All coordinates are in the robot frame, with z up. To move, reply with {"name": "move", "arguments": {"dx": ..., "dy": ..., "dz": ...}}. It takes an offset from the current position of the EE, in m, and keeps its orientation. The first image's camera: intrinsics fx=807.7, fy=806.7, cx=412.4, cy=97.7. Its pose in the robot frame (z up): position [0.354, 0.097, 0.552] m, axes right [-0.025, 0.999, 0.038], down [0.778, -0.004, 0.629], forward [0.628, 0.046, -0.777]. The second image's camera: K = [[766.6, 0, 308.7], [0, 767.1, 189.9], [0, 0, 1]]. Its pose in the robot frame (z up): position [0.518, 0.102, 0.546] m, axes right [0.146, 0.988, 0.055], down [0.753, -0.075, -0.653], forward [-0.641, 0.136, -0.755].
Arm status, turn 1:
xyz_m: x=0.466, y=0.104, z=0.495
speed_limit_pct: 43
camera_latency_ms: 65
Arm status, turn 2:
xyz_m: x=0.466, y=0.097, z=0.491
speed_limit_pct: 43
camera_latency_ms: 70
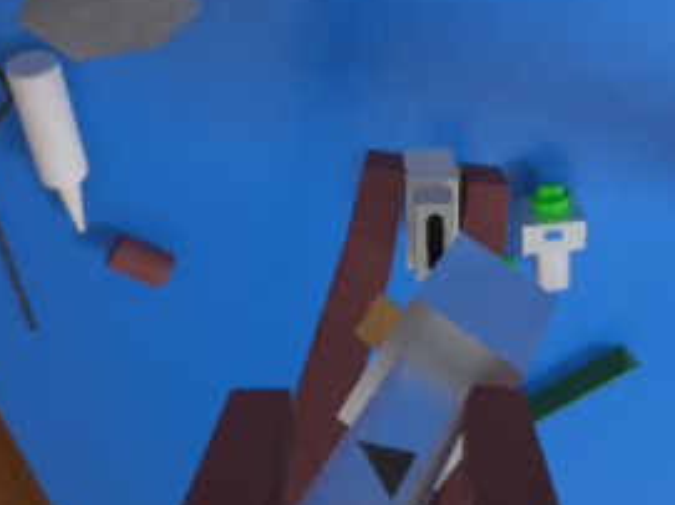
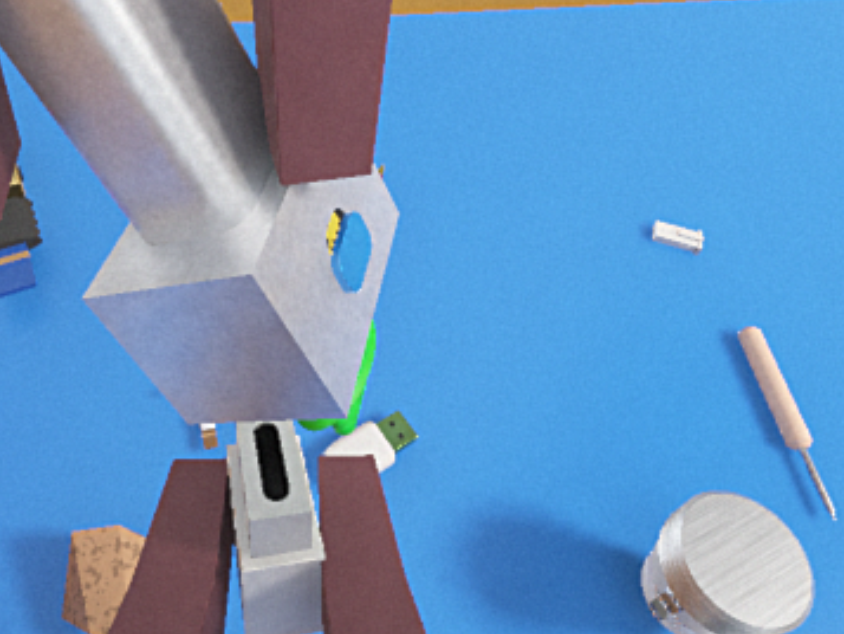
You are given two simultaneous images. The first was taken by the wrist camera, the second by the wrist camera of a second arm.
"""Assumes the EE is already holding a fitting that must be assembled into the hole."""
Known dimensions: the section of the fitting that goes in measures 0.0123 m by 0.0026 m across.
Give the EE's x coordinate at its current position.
0.466
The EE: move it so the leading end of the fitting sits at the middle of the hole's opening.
{"name": "move", "arguments": {"dx": 0.003, "dy": -0.011, "dz": -0.011}}
